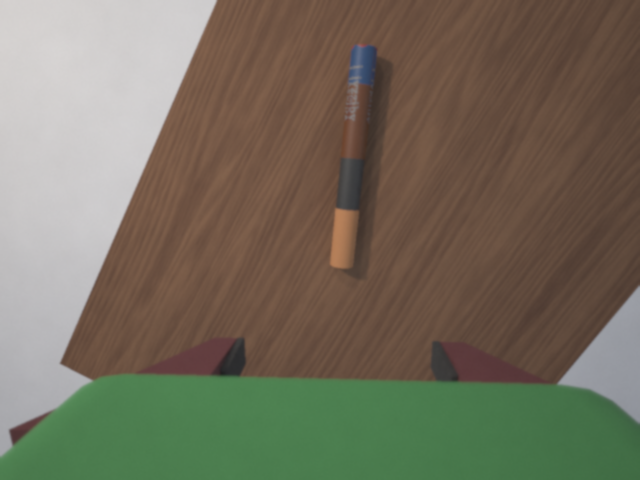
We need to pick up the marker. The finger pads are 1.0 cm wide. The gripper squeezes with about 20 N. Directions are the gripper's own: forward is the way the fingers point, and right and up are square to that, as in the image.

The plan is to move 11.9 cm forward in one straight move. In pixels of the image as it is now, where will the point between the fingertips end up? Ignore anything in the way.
(337, 256)

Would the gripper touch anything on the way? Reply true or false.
false
